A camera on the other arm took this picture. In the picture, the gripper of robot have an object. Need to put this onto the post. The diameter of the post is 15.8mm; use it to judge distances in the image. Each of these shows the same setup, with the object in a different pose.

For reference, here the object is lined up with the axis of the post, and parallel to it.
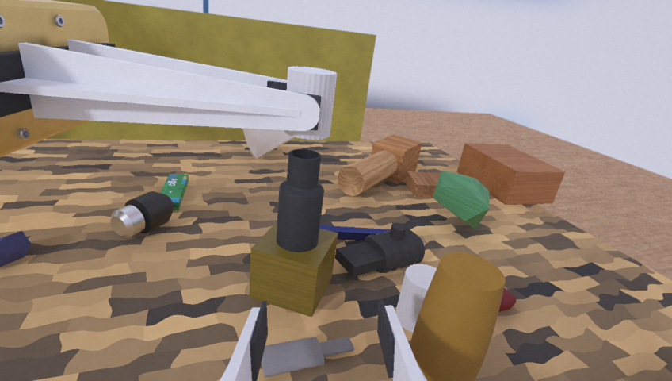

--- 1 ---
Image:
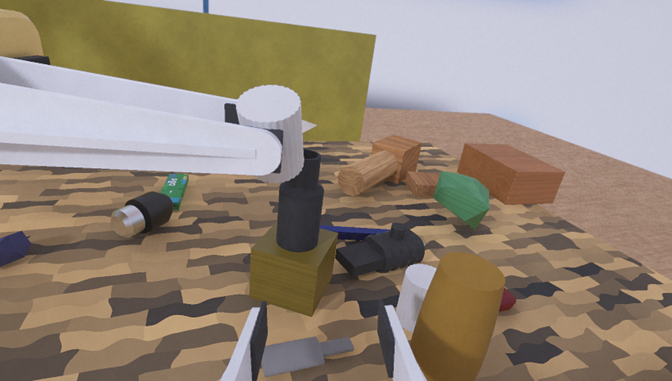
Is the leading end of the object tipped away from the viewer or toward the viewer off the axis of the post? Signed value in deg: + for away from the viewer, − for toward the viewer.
24

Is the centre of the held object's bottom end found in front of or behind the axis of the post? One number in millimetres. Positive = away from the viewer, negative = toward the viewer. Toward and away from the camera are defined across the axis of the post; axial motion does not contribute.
-32.1

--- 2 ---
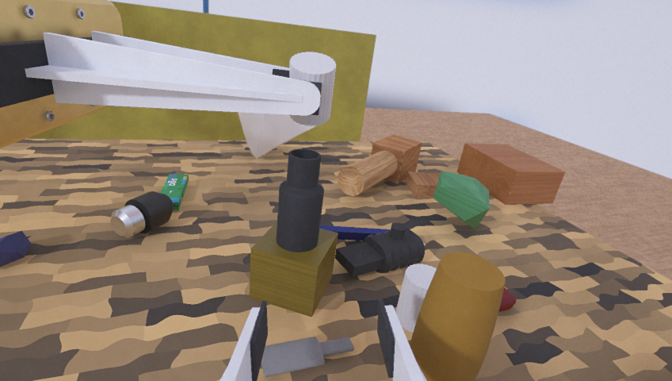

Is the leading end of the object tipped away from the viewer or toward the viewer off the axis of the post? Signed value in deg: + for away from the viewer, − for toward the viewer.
21

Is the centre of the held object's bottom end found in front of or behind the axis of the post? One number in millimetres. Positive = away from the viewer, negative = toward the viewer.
21.6

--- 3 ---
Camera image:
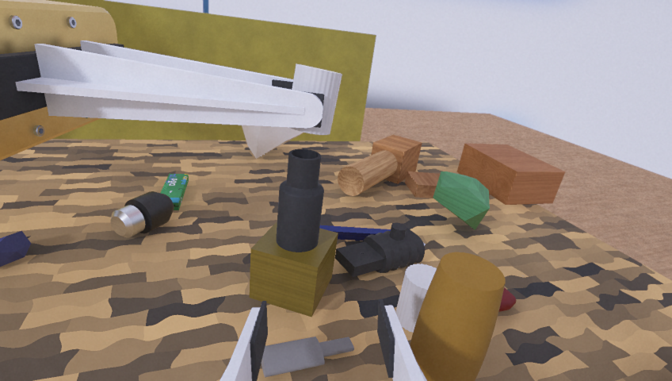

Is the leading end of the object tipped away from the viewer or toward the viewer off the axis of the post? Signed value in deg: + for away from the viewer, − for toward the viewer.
-5

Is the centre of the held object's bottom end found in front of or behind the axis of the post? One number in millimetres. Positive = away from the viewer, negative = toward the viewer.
5.6

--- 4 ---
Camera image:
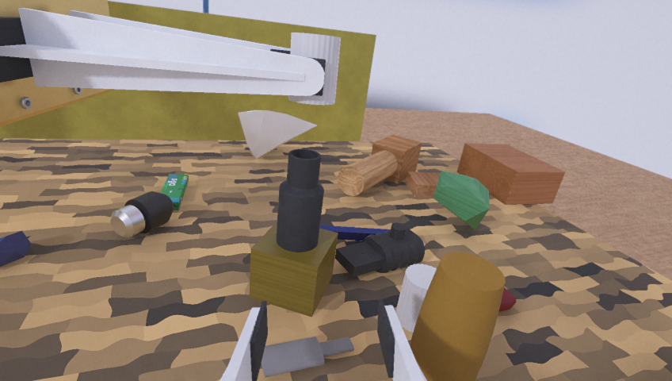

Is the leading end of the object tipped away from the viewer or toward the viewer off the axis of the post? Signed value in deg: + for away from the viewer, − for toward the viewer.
-4

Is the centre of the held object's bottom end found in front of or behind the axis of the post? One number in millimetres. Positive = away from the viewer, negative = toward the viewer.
2.8

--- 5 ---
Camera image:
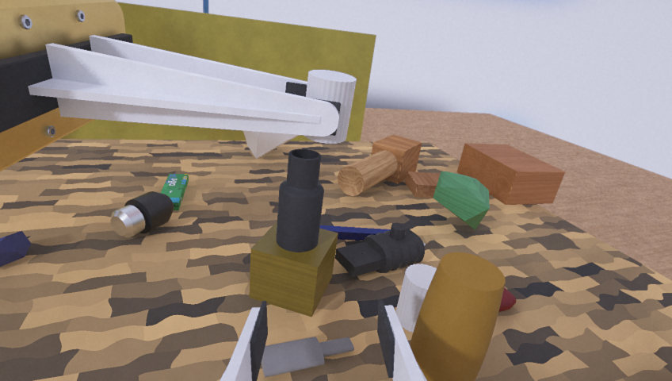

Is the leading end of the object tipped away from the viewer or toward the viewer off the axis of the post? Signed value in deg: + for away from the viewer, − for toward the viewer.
4

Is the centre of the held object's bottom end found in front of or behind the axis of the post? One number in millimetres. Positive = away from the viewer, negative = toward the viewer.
3.7

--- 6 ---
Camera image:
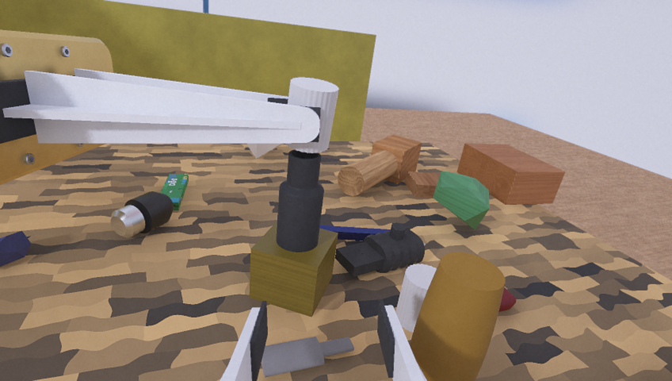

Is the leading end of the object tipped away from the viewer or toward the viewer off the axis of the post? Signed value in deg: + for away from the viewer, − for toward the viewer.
5

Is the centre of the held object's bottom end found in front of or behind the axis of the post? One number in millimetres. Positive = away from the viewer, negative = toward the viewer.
0.5

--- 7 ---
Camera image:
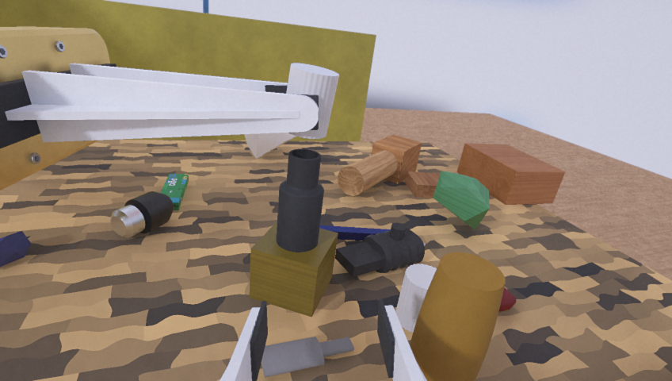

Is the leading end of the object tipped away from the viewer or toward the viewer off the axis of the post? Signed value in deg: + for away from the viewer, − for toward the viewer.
2

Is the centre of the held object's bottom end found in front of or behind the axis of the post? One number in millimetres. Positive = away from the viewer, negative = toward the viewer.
0.7
